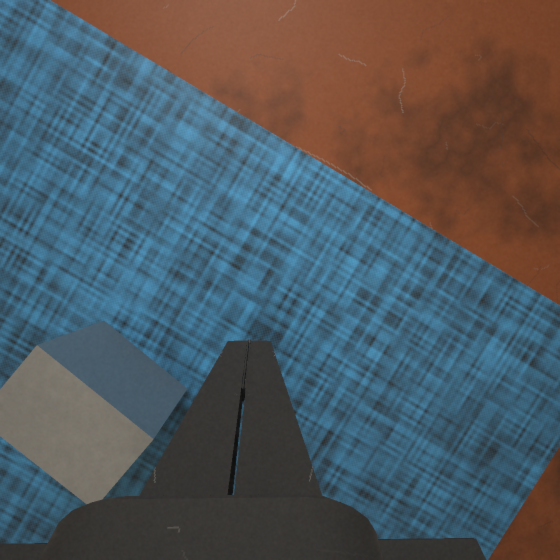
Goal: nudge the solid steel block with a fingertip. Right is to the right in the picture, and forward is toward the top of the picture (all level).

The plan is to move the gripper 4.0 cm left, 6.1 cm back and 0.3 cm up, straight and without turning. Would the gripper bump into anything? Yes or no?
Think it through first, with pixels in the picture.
Path of the gripper's tip: (249, 345) to (148, 499)
Height above the table: 2.2 cm to 2.5 cm
Nothing is in the way.
Answer: No

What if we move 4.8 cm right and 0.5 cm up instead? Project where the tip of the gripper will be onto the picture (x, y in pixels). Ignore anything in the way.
(371, 347)

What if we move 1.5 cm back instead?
(249, 383)
